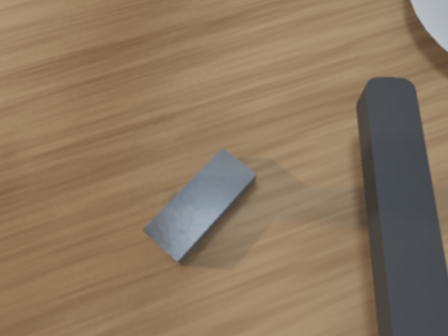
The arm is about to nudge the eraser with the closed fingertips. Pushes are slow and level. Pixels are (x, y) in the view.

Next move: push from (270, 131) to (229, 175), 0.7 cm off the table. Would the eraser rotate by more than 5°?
No.
